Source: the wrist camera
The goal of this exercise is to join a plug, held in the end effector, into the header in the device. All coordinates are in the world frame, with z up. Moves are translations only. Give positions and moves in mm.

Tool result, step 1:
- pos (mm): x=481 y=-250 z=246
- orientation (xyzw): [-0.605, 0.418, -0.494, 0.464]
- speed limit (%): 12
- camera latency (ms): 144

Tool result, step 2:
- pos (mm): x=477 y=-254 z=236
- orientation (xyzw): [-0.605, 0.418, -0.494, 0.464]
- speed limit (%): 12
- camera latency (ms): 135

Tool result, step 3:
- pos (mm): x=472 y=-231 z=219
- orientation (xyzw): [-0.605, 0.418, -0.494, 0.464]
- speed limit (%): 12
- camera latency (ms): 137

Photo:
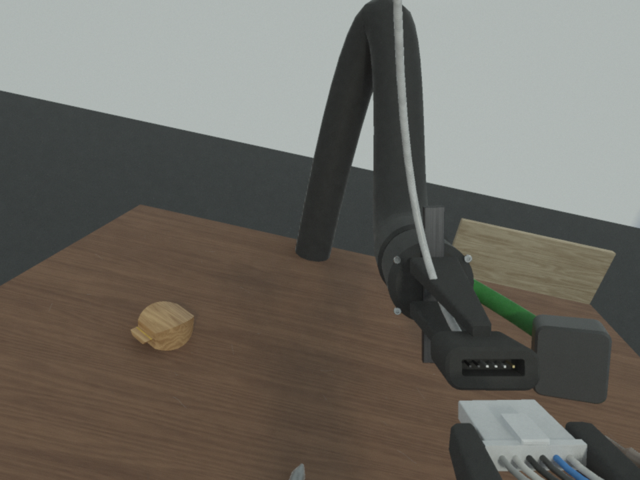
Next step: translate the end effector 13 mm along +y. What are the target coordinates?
x=472 y=-218 z=219
